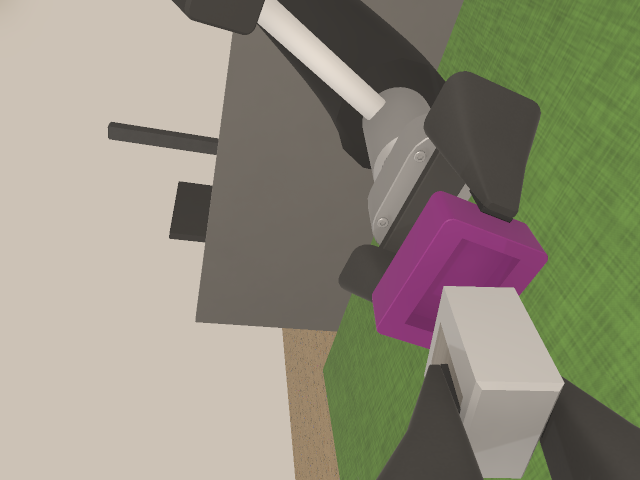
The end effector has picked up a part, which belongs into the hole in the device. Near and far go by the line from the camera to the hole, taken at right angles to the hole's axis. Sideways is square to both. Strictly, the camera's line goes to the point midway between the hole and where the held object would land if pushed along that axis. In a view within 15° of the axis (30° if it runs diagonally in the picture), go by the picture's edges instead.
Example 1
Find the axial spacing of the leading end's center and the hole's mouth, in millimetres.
14.4

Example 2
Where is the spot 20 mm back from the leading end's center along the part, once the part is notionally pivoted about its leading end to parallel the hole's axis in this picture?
(484, 384)

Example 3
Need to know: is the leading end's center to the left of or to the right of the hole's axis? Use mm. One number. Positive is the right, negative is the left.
-2.4

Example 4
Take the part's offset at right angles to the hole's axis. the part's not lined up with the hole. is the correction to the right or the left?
to the right

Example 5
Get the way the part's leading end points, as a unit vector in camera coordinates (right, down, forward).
[0.00, -0.55, 0.84]

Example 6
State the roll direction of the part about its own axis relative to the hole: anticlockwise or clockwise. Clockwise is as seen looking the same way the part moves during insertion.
anticlockwise

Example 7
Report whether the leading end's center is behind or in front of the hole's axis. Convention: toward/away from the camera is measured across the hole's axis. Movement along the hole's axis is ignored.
behind

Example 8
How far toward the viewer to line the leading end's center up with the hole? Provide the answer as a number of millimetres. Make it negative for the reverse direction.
2.0

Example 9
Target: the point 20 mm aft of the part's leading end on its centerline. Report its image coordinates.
(484, 384)

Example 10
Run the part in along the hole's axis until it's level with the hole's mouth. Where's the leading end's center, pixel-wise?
(454, 299)

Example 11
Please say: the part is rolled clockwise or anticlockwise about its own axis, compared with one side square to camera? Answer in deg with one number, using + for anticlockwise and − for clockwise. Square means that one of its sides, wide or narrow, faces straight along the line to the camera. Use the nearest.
-25

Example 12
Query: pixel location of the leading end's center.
(465, 331)

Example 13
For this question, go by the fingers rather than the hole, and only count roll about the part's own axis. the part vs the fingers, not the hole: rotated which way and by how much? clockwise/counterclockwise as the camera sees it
clockwise, 2°

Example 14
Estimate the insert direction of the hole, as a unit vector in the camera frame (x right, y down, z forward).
[0.00, -0.55, 0.84]

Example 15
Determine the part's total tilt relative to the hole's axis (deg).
0
